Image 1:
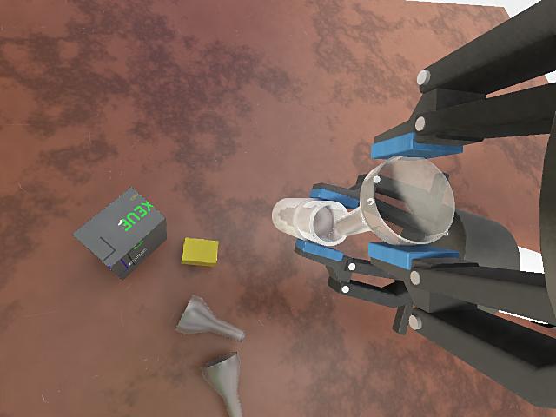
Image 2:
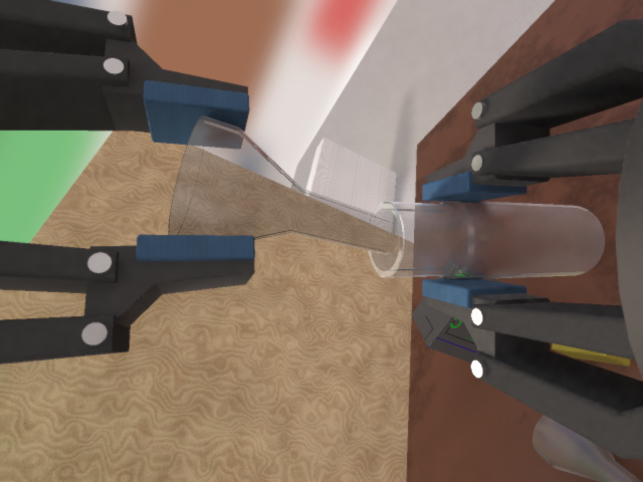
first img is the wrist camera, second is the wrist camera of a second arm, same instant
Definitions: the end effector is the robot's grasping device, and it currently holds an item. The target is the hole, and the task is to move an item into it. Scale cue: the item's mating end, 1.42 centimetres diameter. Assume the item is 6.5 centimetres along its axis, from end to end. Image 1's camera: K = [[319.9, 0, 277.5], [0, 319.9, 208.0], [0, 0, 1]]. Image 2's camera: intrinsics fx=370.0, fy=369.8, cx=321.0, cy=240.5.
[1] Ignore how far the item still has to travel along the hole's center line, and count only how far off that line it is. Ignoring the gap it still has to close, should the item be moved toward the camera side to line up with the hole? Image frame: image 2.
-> No

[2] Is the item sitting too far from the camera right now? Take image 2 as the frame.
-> No

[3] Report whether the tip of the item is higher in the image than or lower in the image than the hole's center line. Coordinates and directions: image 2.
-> higher

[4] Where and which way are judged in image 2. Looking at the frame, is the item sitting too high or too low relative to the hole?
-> Too high

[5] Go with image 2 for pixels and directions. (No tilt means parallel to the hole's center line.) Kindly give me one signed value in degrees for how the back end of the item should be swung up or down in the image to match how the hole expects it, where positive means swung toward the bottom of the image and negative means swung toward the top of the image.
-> +14°
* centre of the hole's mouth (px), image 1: (330, 223)
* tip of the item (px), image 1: (344, 226)
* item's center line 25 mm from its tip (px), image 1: (365, 218)
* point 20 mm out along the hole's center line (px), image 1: (346, 226)
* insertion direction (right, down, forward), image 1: [-0.24, -0.03, 0.97]
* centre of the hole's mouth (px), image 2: (383, 239)
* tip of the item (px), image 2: (391, 237)
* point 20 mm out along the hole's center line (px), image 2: (329, 239)
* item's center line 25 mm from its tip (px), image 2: (318, 217)
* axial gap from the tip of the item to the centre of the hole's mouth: 0.16 cm
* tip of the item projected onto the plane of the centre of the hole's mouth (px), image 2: (395, 237)
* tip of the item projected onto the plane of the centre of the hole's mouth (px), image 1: (343, 226)

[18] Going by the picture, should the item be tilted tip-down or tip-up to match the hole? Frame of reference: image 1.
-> tip-up

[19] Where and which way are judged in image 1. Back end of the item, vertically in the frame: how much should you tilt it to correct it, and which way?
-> 15°, down
